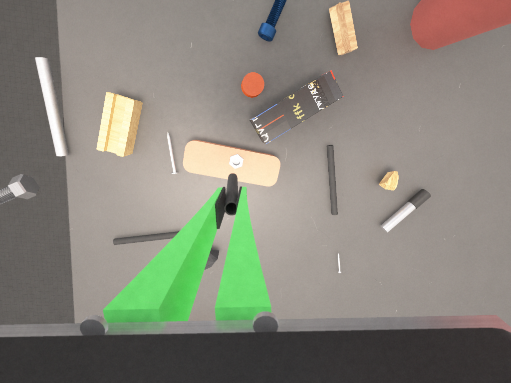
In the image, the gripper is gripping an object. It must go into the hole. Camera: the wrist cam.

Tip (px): (232, 177)
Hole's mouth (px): (236, 161)
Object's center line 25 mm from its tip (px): (232, 183)
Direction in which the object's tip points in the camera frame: [-0.08, -0.23, 0.97]
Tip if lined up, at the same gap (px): (238, 174)
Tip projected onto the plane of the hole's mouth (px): (231, 163)
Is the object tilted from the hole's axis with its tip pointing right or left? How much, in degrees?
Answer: Right, 1°
